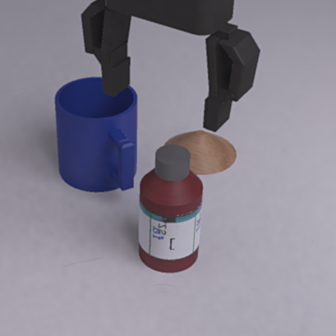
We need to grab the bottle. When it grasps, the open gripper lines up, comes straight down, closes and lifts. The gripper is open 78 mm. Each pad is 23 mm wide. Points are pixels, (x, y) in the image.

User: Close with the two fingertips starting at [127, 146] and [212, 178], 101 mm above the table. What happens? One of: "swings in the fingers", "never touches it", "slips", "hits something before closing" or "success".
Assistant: success
